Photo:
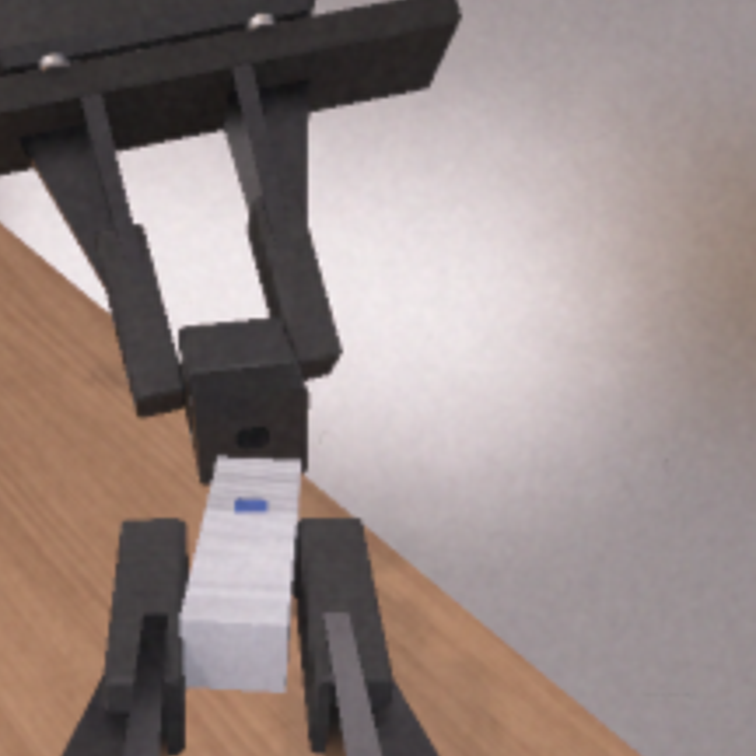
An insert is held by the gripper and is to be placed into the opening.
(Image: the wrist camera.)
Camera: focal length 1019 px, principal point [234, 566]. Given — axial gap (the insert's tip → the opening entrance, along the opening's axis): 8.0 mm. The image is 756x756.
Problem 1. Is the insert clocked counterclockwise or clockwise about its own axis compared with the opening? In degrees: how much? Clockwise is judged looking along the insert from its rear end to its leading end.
Unclear from this view: somewhere between 18 degrees clockwise and 16 degrees counterclockwise. I'd look again from closer, or from another side.
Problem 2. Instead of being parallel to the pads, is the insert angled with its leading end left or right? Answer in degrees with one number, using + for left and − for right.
-6
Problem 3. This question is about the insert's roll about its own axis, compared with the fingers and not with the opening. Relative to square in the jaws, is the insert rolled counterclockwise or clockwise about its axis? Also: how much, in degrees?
Can't tell exactly from this view: probably between 19 degrees clockwise and 15 degrees counterclockwise. A closer look or another angle would help.
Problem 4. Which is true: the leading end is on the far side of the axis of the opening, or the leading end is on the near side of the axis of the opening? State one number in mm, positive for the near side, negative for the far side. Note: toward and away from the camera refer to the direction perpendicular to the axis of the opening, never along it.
0.2
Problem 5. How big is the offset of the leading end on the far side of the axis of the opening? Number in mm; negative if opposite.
-0.2
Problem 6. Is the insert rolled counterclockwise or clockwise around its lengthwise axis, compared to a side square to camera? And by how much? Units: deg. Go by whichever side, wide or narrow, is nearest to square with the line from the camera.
Unclear from this view: probably between 10 degrees clockwise and 24 degrees counterclockwise. A closer look or another angle would help.
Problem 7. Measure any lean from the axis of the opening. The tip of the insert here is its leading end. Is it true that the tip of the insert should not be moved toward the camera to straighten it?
No
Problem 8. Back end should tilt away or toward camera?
away
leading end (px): [262, 467]
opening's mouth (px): [253, 438]
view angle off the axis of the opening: 35 degrees
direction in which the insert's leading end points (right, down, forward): [0.09, -0.53, 0.84]
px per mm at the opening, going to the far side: 5.4
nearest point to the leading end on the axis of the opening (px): [262, 468]
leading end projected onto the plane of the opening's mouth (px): [253, 437]
